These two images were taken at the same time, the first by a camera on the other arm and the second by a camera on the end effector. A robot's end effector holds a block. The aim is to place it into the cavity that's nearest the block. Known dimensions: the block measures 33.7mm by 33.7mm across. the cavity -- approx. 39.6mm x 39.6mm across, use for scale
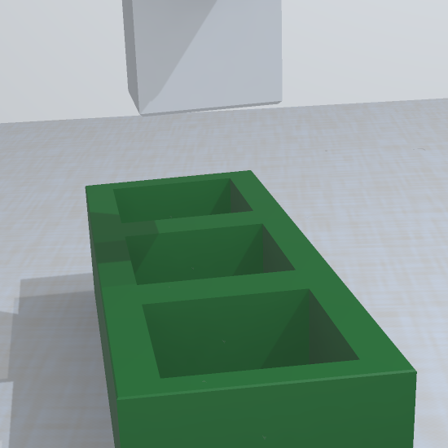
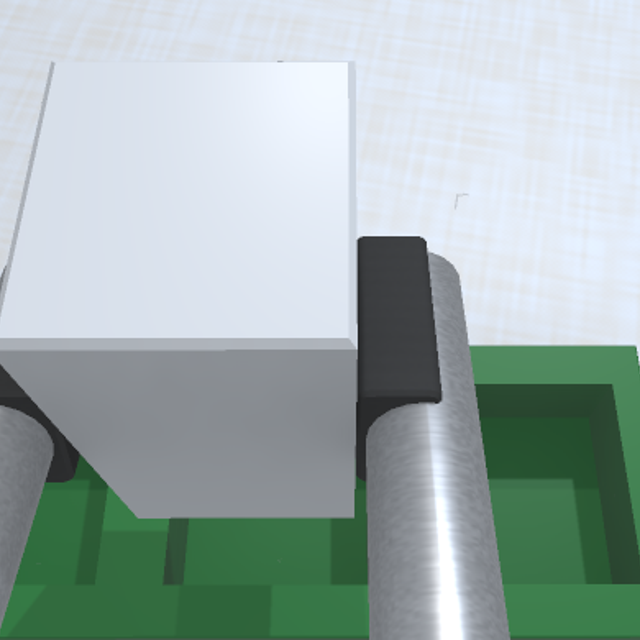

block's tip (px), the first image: (200, 98)
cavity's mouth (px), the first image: (204, 252)
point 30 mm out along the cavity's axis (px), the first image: (199, 141)
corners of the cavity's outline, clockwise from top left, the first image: (124, 236), (262, 223), (295, 270), (136, 285)
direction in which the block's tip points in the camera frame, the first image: [0.09, 0.92, 0.38]
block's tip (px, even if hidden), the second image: (252, 413)
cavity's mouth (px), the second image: (270, 479)
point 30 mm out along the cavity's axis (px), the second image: (258, 435)
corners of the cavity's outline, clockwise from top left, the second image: (182, 384), (367, 384), (369, 584), (162, 585)
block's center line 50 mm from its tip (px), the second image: (215, 282)
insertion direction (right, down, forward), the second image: [0.00, 0.53, 0.85]
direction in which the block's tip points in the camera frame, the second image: [0.00, 0.53, 0.85]
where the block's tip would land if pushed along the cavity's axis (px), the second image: (270, 475)
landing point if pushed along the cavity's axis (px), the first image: (206, 251)
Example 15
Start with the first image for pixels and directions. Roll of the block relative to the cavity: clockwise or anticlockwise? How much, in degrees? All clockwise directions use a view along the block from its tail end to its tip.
0°
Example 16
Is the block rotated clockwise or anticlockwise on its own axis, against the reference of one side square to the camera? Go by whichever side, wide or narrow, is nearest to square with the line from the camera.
anticlockwise
